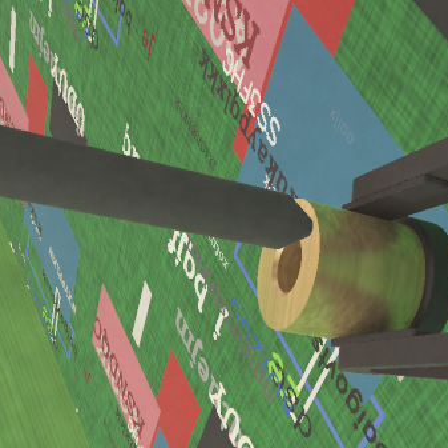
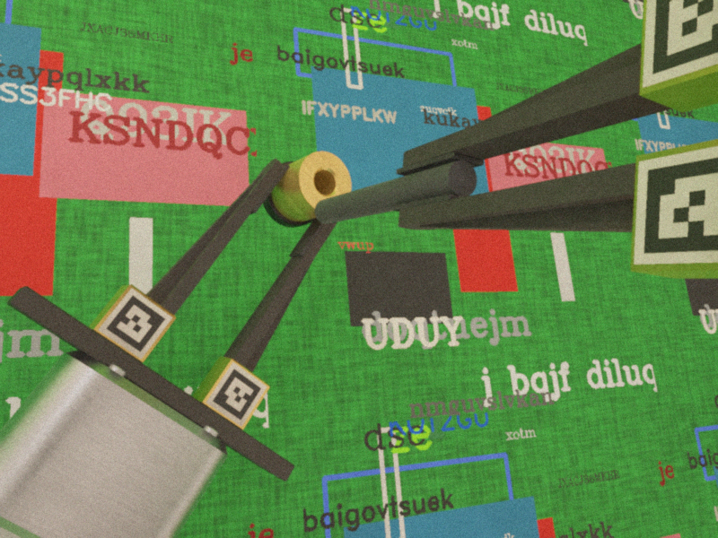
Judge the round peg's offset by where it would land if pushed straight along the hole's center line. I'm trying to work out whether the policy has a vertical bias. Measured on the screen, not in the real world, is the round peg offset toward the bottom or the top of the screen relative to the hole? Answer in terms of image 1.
Top

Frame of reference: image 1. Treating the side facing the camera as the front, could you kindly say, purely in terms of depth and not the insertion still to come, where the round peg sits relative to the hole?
In front of it

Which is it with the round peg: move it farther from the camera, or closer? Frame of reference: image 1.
Move it farther from the camera, 11.4 mm.

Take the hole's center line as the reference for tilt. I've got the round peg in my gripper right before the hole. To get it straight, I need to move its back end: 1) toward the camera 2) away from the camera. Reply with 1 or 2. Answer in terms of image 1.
2

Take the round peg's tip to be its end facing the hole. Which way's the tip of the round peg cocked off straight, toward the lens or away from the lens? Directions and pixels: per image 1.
Away

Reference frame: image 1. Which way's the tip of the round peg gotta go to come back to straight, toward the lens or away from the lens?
Toward
